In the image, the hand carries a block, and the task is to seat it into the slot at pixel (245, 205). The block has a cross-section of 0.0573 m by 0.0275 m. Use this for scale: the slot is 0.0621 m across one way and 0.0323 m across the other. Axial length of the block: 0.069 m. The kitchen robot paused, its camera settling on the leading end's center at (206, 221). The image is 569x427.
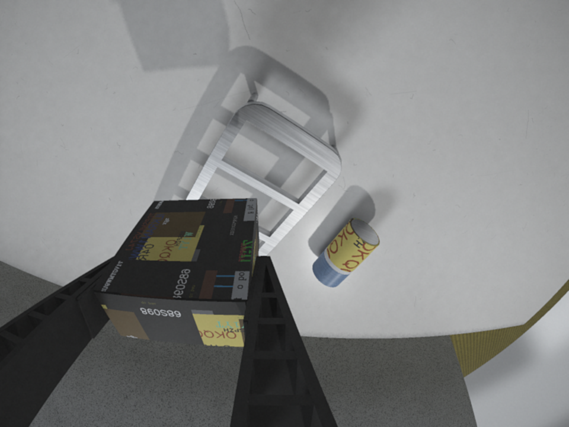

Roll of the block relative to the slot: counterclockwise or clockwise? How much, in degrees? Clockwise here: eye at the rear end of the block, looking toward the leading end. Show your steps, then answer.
Across its leading end, its midline runs from (160, 221) to (257, 220)
Matched to the slot, that would run from (162, 196) to (250, 243)
So it's rolled about 34° counterclockwise
=> Counterclockwise, 34 degrees
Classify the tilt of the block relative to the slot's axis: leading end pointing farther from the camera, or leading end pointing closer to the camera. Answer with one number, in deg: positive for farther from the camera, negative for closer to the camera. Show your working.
Leading end at (206, 221)
50 mm back along its center line: (183, 286)
If it were straight, that would be at (182, 295)
The difference has a component of 8.3 px closer to the camera
At about 1.32 px/mm, that's 8.3 / 1.32 = 6.3 mm
Its rear end leans asin(6.3 / 50) = 7° that way, so its leading end points farther from the camera
=> +7
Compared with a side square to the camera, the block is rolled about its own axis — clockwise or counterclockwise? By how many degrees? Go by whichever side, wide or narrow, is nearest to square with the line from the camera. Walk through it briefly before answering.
Across its leading end, its midline runs from (160, 221) to (257, 220)
Square to the camera, that would run from (160, 202) to (253, 239)
So it's rolled about 26° counterclockwise
=> Counterclockwise, 26 degrees
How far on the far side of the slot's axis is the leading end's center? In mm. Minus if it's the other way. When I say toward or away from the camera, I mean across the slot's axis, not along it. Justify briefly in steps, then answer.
Leading end at (206, 221), slot at (245, 205)
Gap along the axis ≈ 44.0 mm
Pushed straight in, it lands at (221, 180)
Its miss has a component of 17.0 px closer to the camera
Scale that way ≈ 1.19 px/mm
Offset = 17.0 / 1.19 = 14.3 mm
=> -14.3
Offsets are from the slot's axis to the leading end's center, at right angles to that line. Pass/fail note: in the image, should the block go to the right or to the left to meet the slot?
To the right
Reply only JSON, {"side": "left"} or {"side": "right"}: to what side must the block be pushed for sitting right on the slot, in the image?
{"side": "right"}
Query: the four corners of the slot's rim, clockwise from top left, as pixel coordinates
(217, 166), (293, 209), (269, 237), (198, 200)
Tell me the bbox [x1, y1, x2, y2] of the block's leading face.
[155, 198, 258, 240]
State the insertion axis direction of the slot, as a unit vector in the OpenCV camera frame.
[0.00, -0.60, 0.80]
